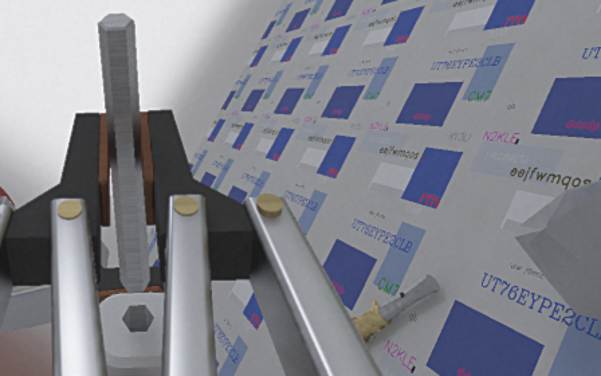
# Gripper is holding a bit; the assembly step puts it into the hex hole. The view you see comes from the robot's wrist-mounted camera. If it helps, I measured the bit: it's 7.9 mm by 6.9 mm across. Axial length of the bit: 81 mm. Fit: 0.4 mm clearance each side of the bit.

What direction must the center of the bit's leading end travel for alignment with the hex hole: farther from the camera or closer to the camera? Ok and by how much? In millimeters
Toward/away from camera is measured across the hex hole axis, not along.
4 mm closer
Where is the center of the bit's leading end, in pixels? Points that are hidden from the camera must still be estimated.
(135, 281)
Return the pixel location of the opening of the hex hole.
(138, 318)
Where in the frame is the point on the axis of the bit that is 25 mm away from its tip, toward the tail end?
(130, 213)
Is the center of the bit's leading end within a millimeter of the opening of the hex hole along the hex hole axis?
No
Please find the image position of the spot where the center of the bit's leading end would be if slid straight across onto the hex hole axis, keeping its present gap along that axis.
(136, 295)
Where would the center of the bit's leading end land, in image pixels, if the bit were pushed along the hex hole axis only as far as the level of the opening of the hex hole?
(136, 304)
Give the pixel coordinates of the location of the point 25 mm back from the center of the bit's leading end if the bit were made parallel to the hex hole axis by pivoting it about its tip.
(130, 213)
